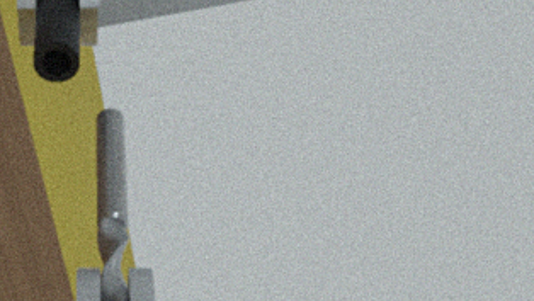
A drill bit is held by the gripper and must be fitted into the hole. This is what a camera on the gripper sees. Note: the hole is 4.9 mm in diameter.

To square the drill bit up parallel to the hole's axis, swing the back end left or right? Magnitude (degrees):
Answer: 0°
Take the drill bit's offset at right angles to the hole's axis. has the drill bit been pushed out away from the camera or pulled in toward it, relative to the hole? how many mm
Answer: pushed out away from the camera, 7 mm
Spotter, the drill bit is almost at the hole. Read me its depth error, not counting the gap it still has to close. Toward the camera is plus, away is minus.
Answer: -7 mm
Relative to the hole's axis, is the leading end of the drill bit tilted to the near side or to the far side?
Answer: Near side
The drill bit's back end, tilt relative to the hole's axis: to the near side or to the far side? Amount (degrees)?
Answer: Far side, 2°
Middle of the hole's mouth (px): (56, 62)
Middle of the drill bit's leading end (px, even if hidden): (110, 117)
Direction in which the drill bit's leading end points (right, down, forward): [-0.01, -0.62, 0.78]
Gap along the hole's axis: 5 mm
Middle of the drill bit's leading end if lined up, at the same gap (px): (56, 79)
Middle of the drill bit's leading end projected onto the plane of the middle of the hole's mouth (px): (109, 101)
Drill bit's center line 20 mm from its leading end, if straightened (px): (113, 194)
